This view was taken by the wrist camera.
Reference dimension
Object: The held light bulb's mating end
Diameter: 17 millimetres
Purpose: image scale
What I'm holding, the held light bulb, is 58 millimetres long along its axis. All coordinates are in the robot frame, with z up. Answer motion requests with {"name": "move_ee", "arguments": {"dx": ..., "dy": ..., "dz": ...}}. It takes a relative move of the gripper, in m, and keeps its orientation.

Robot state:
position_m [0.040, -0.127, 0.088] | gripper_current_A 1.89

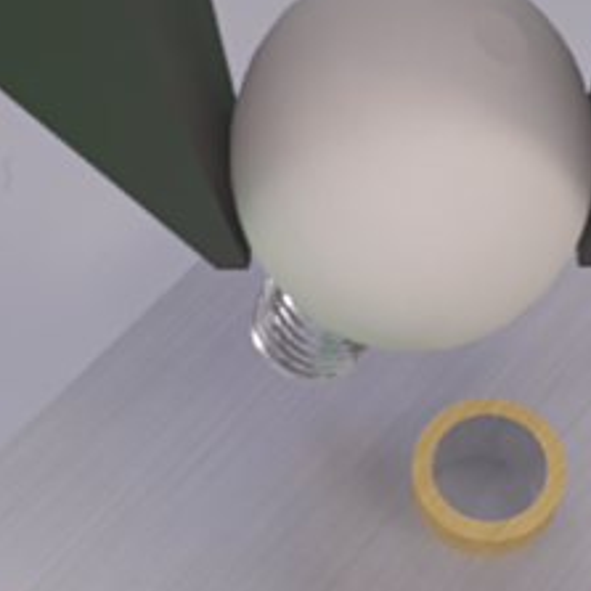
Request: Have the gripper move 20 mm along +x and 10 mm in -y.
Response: {"name": "move_ee", "arguments": {"dx": 0.020, "dy": -0.010, "dz": 0.000}}
